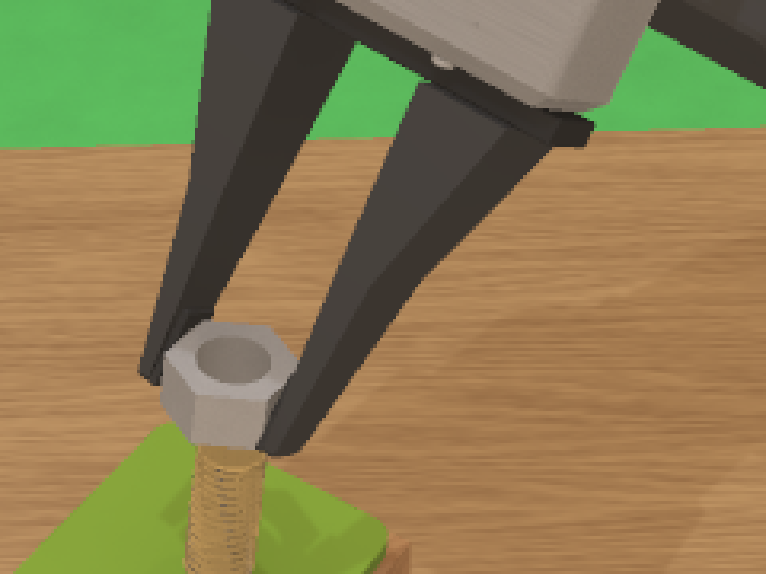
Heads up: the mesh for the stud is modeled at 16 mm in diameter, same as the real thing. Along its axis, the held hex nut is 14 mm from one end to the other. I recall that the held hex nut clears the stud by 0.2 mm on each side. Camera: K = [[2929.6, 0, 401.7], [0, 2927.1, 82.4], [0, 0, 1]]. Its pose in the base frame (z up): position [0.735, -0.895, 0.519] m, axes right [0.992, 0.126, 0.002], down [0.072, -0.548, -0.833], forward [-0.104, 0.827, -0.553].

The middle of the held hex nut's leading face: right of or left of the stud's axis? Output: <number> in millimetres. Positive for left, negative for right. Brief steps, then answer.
Leading end at (227, 409), stud at (232, 443)
Gap along the axis ≈ 9.0 mm
Pushed straight on, it lands at (224, 439)
Its miss has a component of 8.6 px left
Scale that way ≈ 4.62 px/mm
Offset = 8.6 / 4.62 = 1.9 mm
Answer: 1.9
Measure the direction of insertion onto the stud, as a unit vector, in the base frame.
[-0.12, 0.05, -0.99]
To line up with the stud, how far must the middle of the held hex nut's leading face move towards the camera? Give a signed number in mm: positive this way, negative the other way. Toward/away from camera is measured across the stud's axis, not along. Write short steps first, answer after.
Leading end at (227, 409), stud at (232, 443)
Gap along the axis ≈ 9.0 mm
Pushed straight on, it lands at (224, 439)
Its miss has a component of 3.3 px away from the camera
Scale that way ≈ 3.25 px/mm
Offset = 3.3 / 3.25 = 1.0 mm
Answer: 1.0
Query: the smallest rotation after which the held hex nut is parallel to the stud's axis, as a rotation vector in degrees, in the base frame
[5, 0, -1]
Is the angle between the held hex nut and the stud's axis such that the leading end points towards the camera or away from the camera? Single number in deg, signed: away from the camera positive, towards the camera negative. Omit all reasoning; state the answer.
-5
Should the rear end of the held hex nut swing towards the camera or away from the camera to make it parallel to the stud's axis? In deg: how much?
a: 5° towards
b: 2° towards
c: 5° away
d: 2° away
a
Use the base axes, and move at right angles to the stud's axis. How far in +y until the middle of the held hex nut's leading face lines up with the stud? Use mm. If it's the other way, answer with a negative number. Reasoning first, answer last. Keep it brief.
Move right ≈ 1.9 mm, along [0.99, 0.10, -0.12]
Move away from the camera ≈ -1.0 mm, along [-0.09, 0.99, 0.06]
y: 1.9 × 0.1 + -1.0 × 0.99 = -0.8 mm
Answer: -0.8
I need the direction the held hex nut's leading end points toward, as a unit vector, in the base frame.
[-0.12, -0.03, -0.99]
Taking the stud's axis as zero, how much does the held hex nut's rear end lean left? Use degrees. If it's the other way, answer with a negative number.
0
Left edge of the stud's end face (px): (199, 440)
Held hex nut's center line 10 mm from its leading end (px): (232, 373)
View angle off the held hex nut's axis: 51°
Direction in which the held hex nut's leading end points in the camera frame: [-0.12, 0.84, 0.53]
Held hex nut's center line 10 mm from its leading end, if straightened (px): (231, 375)
